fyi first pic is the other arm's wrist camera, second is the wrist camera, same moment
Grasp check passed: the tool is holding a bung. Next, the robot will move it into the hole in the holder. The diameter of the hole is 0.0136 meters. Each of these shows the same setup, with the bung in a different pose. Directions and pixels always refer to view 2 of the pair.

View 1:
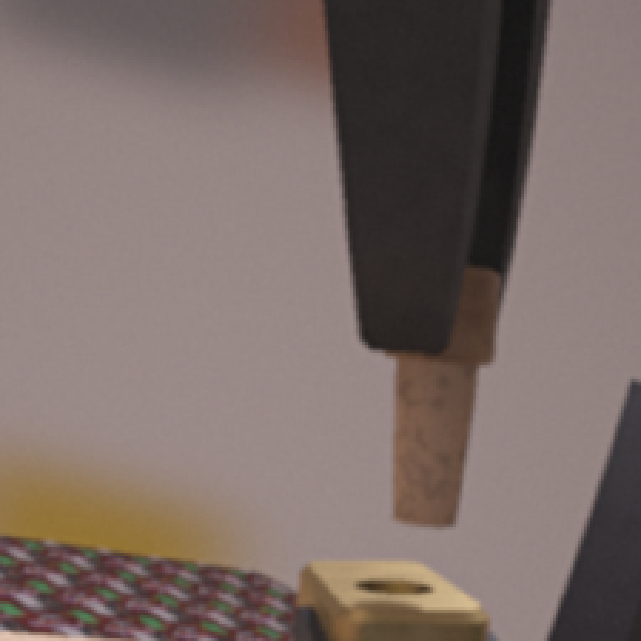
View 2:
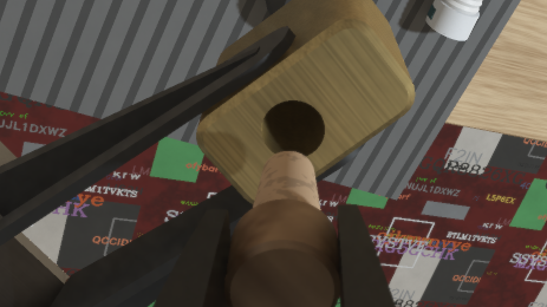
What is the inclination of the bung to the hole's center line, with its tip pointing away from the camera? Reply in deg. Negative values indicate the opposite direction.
-3
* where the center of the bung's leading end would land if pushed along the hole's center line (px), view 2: x=289, y=151
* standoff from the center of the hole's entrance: 11.7 mm

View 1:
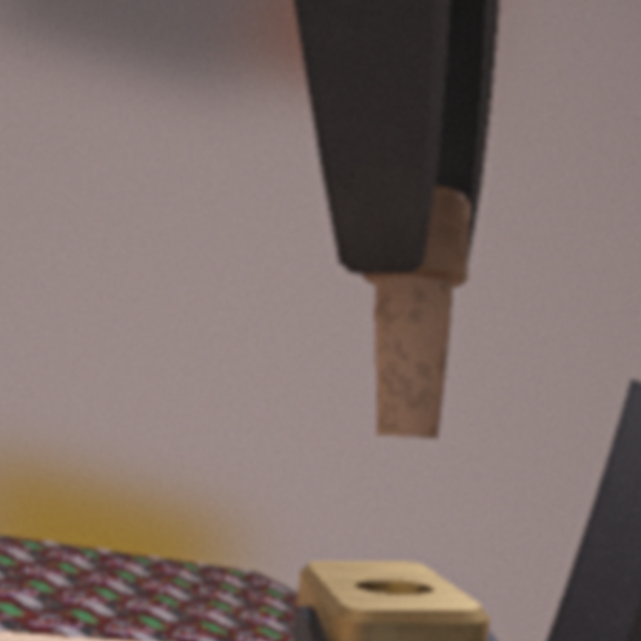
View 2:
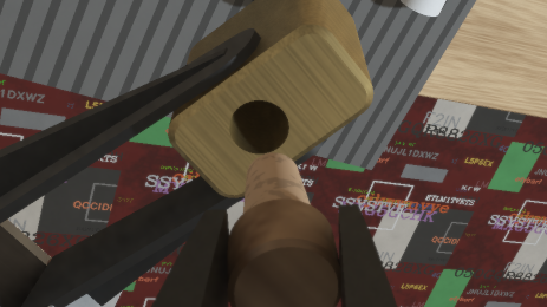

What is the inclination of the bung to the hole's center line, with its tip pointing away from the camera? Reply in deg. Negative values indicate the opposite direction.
+1
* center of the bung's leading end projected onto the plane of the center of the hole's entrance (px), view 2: x=273, y=126
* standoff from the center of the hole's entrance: 25.1 mm

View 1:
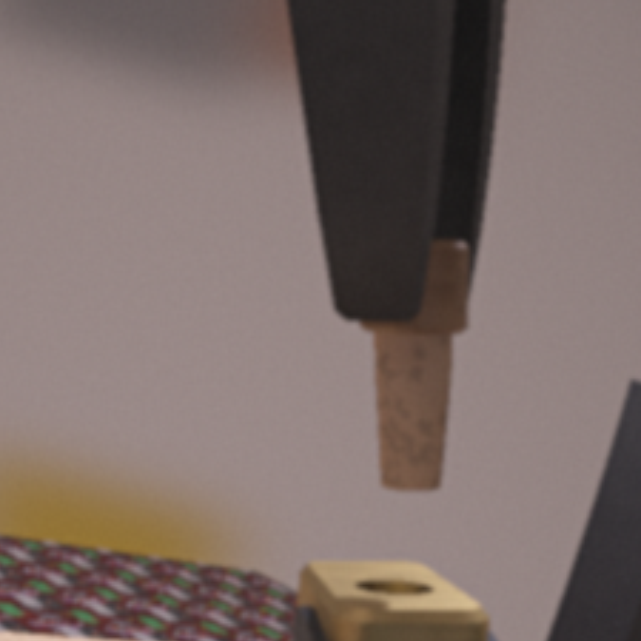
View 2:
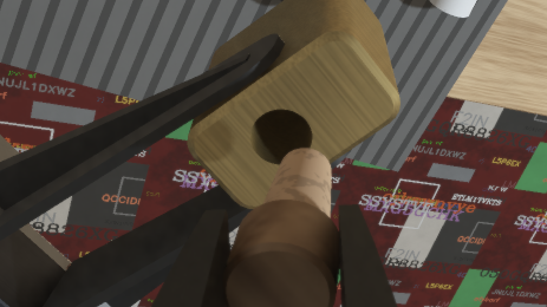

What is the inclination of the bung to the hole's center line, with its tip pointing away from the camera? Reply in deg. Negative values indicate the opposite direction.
-2
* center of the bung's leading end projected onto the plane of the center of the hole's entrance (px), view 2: x=306, y=136
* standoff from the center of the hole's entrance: 16.7 mm
